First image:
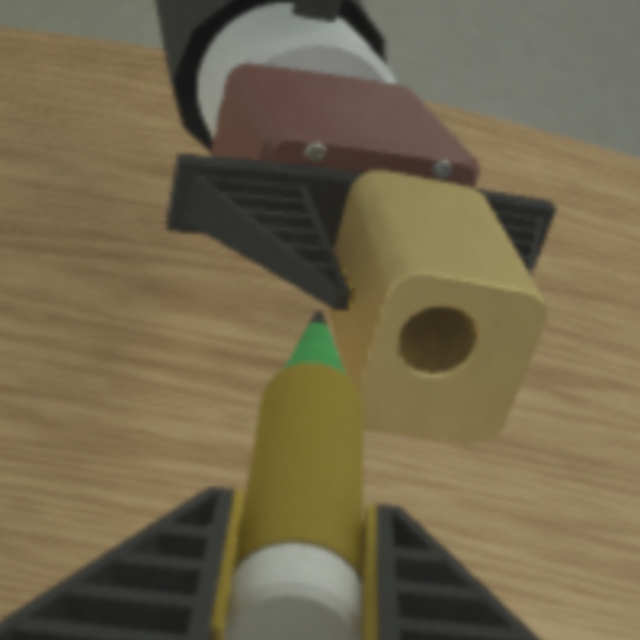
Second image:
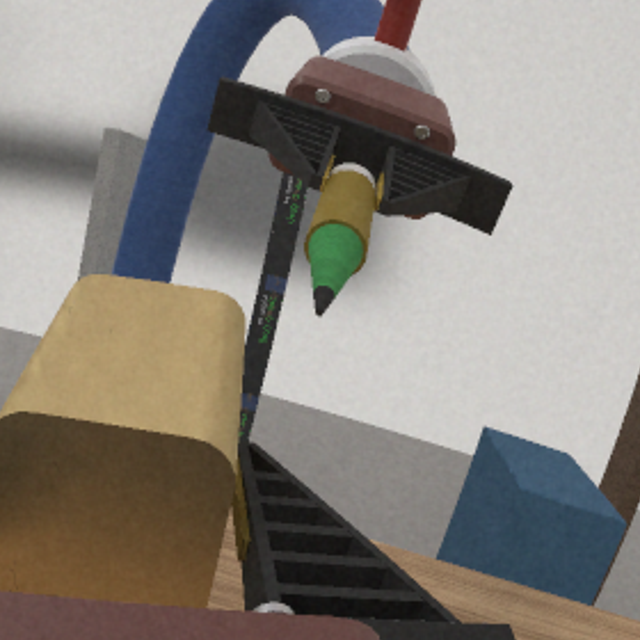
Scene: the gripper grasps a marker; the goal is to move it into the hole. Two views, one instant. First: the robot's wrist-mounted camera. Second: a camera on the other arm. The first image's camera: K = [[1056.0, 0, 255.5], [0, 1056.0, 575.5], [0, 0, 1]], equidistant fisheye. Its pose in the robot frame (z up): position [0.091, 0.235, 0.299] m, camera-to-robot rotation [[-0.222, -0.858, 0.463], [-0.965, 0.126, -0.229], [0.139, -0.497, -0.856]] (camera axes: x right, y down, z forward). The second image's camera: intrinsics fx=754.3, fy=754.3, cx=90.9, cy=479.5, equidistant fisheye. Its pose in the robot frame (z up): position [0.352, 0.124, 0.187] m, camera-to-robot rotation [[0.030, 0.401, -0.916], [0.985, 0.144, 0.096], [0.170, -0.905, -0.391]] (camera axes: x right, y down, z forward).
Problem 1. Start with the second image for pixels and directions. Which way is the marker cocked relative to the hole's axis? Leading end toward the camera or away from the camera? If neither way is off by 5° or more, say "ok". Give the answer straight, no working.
ok
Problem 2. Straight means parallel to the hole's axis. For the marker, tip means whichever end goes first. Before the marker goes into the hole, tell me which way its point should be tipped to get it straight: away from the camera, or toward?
Toward
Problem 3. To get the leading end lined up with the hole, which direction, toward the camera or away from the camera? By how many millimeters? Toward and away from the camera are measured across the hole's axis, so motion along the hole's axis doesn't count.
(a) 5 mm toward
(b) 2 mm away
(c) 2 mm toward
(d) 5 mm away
d
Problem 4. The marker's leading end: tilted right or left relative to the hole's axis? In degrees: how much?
left, 10°
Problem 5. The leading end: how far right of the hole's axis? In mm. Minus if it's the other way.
28
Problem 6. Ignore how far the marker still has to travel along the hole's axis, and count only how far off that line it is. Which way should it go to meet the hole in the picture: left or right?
Left
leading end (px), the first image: (318, 314)
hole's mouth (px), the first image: (438, 342)
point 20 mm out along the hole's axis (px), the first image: (460, 401)
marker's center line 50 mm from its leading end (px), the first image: (306, 465)
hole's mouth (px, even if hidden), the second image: (171, 354)
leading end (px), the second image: (319, 313)
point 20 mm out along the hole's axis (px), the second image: (181, 312)
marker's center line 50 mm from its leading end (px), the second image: (341, 227)
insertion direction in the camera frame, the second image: [-0.20, 0.59, -0.78]
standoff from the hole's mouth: 11 mm
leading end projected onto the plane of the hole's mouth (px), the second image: (323, 338)
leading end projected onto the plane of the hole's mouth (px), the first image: (311, 282)
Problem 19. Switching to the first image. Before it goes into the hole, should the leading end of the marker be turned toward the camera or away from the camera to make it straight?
toward
